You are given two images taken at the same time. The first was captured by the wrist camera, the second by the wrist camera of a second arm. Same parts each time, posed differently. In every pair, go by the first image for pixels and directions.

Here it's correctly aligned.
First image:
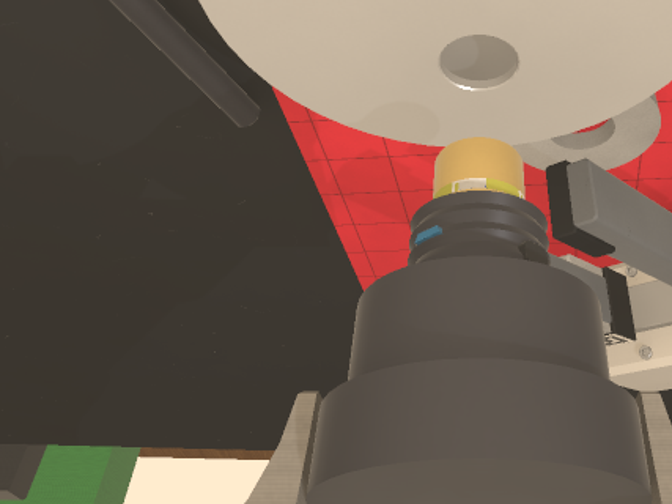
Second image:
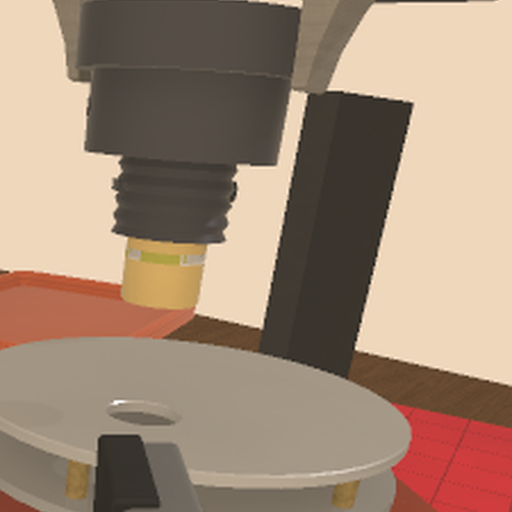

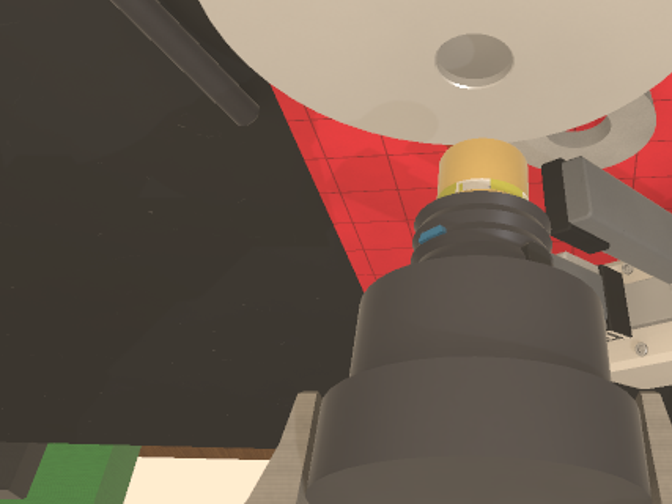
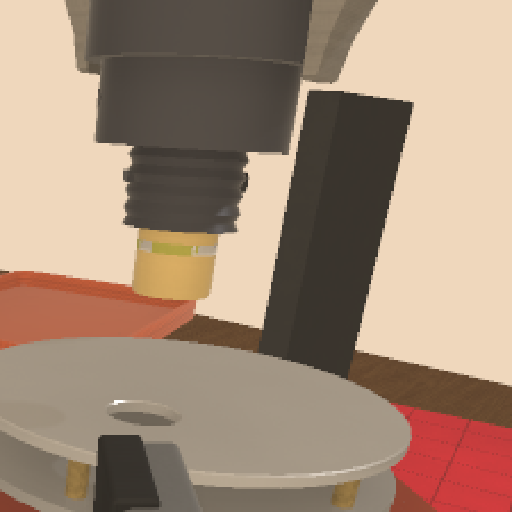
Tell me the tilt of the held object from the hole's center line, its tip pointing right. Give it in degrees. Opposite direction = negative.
1

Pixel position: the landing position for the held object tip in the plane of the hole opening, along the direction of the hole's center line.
(482, 58)
